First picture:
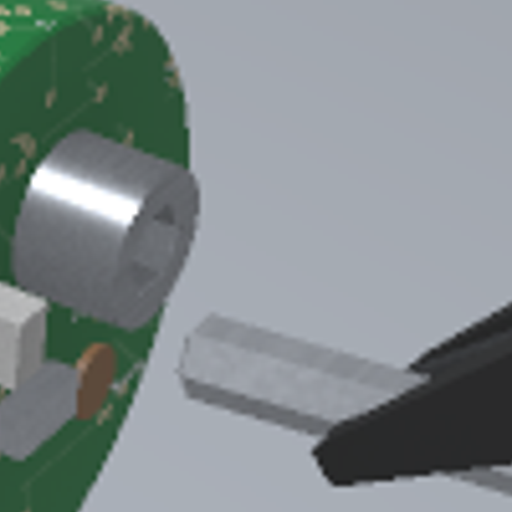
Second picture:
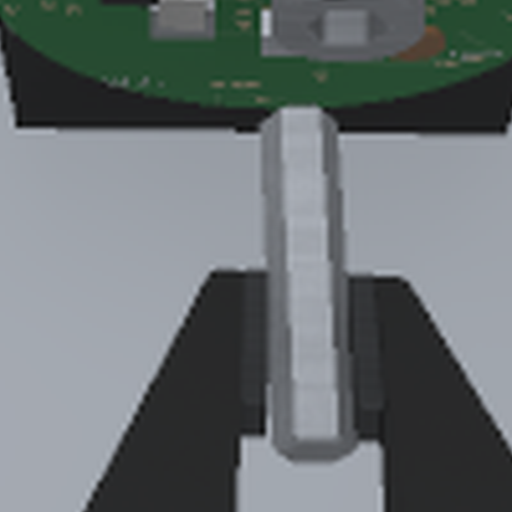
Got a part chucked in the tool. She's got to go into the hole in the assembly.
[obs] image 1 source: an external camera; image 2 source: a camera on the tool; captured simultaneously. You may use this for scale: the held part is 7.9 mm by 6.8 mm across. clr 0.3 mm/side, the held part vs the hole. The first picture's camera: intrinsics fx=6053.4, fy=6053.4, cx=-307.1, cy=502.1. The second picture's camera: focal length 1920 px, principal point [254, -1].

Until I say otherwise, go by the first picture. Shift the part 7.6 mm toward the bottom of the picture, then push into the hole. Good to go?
Not yet. That move goes the wrong way. Swing the part's rear end 4° toward the bottom of the picture, pivoting on its tip. Move the part 7.6 mm toward the top of the picture. Then push it straight in.
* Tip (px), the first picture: [195, 354]
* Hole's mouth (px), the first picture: [156, 249]
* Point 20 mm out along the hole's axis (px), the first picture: [350, 322]
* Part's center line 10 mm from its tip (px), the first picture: [294, 384]
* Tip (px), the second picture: [298, 119]
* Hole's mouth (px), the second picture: [347, 29]
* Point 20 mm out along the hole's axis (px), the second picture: [351, 216]
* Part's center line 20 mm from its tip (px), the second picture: [308, 305]
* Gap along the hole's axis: 7.4 mm
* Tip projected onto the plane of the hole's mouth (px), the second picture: [297, 53]
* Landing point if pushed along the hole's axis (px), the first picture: [123, 326]
